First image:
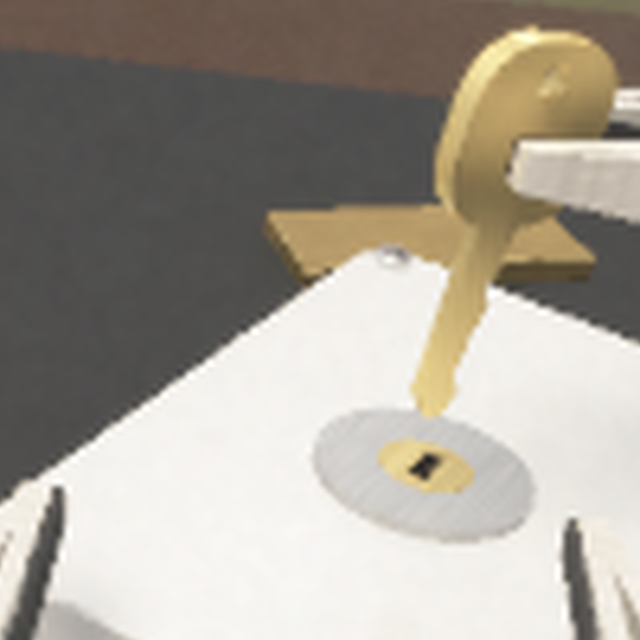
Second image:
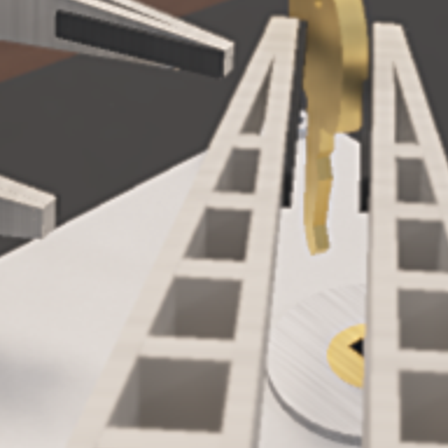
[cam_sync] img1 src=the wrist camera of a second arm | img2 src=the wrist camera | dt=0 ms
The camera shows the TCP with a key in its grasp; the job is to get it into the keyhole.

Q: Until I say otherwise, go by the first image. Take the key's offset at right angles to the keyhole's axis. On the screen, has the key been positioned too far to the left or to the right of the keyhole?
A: It has been positioned too far to the left.
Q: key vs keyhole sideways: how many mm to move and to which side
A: 2 mm, right
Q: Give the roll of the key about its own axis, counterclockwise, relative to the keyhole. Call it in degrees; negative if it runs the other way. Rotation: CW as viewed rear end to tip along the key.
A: -27
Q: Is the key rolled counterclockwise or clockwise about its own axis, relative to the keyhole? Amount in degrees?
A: 27° clockwise
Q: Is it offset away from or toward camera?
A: Toward
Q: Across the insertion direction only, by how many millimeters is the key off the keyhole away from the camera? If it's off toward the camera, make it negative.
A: -10 mm
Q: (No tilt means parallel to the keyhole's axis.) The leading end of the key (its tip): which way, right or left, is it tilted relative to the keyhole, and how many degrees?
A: Left, 4°
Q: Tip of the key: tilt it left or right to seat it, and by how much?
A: Right by 4°
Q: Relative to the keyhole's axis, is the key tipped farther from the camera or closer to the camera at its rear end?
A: farther
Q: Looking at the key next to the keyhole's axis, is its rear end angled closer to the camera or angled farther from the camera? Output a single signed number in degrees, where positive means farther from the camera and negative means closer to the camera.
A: +2
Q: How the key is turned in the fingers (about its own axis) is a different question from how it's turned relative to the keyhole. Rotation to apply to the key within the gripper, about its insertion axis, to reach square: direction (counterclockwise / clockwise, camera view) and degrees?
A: clockwise, 19°
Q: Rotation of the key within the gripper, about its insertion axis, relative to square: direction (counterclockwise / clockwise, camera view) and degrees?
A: counterclockwise, 19°
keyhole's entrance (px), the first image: (426, 466)
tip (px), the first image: (427, 413)
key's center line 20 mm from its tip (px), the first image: (481, 259)
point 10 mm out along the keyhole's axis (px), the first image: (445, 397)
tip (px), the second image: (315, 249)
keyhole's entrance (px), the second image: (373, 355)
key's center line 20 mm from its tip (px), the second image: (321, 133)
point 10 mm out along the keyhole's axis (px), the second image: (377, 298)
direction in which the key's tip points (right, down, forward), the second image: [-0.07, 0.81, 0.59]
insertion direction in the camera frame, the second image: [-0.06, 0.85, 0.52]
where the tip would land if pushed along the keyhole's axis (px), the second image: (312, 320)
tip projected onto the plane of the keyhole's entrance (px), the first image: (403, 503)
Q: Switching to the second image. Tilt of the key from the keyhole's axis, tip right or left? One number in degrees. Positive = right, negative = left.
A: 0
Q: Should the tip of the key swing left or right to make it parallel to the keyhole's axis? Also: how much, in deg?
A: 0°
